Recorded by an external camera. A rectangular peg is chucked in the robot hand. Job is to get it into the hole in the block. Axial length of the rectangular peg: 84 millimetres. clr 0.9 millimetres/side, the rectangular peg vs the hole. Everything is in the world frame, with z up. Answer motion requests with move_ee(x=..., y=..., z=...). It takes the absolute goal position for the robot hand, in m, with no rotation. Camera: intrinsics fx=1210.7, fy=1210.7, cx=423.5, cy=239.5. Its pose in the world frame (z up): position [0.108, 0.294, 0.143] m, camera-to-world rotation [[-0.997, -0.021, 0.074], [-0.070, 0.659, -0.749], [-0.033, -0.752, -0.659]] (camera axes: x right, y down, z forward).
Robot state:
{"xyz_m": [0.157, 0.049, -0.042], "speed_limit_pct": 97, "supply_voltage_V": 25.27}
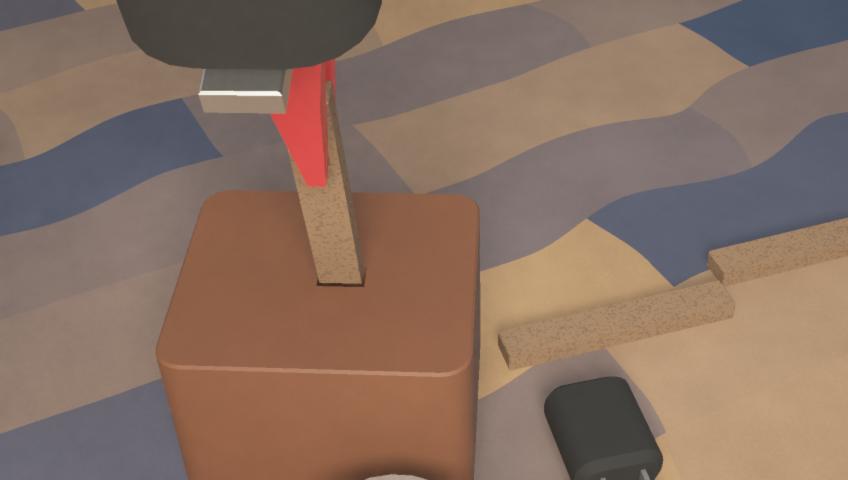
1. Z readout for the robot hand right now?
-0.042 m
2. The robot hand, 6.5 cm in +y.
move_ee(x=0.157, y=0.114, z=-0.042)
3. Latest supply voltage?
25.27 V
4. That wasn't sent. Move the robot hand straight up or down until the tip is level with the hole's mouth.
move_ee(x=0.157, y=0.049, z=-0.043)
